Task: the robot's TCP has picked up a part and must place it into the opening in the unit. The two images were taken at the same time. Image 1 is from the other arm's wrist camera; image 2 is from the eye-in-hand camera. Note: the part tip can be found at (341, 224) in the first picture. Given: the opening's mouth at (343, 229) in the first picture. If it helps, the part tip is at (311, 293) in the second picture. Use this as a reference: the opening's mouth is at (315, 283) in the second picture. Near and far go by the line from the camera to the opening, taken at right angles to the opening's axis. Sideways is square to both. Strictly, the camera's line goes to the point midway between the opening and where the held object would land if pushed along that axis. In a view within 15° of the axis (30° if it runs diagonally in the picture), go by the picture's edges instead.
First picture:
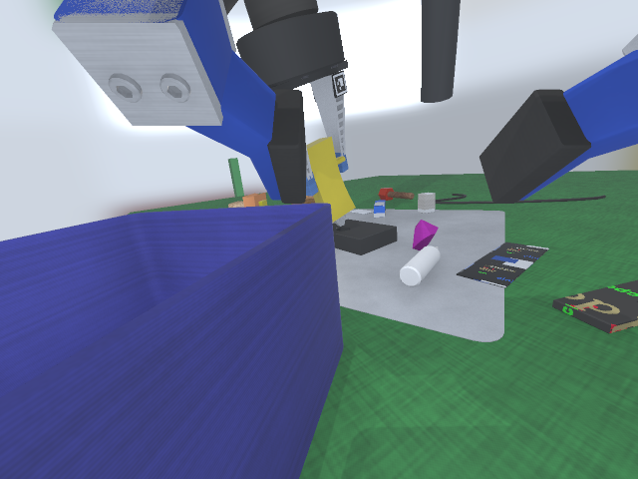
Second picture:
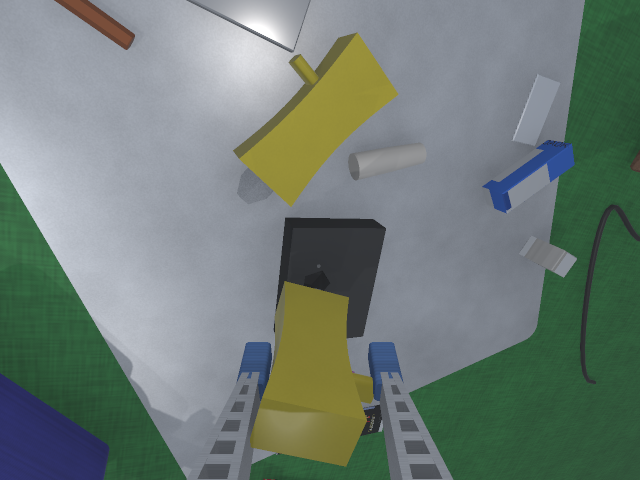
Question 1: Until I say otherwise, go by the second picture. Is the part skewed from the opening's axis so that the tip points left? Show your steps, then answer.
Tip at (311, 293)
50 mm back along its center line: (309, 357)
If it were straight, that would be at (350, 356)
The difference has a component of 35.1 px left
At about 2.5 px/mm, that's 35.1 / 2.5 = 14.0 mm
Its rear end leans asin(14.0 / 50) = 16° that way, so its tip points right
Answer: no

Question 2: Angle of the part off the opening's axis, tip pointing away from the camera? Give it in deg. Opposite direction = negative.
11

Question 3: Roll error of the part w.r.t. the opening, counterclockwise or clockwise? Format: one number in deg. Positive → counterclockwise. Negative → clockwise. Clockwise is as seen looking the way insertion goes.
-8
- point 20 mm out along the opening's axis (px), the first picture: (342, 210)
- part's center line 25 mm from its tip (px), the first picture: (333, 203)
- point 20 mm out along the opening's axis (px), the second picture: (329, 303)
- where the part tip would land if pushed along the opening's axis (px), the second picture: (308, 287)
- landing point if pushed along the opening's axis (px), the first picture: (342, 230)

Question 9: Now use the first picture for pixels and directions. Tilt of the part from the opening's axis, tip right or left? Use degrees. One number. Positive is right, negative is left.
14

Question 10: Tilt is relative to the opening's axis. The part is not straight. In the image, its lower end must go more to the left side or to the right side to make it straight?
left
